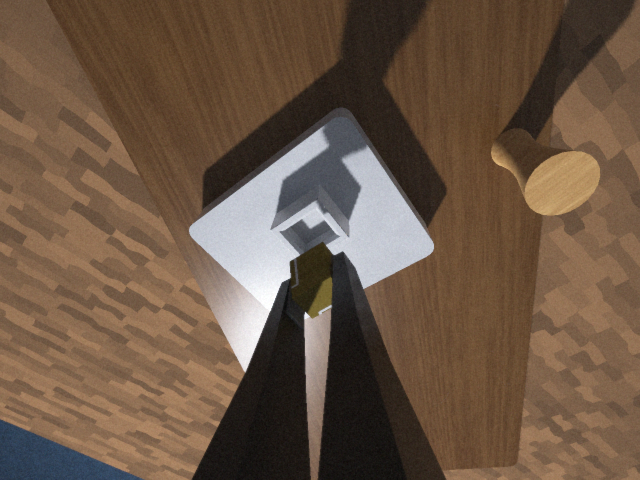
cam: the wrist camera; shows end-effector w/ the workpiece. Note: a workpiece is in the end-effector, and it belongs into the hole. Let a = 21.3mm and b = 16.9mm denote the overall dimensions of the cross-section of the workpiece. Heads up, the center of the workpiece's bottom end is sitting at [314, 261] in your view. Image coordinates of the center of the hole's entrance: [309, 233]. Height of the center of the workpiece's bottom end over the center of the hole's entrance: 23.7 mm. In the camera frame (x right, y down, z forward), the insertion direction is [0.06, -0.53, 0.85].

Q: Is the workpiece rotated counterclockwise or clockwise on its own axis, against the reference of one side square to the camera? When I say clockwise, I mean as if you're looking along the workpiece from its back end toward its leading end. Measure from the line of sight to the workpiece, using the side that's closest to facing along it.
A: counterclockwise
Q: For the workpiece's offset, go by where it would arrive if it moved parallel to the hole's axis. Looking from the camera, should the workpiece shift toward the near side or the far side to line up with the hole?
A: Near side
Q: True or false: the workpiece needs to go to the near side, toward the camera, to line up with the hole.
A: True
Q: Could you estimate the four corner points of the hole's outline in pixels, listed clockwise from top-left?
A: [283, 232], [315, 211], [336, 235], [304, 254]
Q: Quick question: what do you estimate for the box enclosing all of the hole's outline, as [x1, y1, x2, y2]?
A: [283, 211, 336, 254]
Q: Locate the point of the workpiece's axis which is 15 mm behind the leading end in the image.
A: [317, 279]
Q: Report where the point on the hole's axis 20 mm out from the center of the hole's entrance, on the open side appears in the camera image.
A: [306, 252]
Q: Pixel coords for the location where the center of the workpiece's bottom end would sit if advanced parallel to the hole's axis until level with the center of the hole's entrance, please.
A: [317, 238]
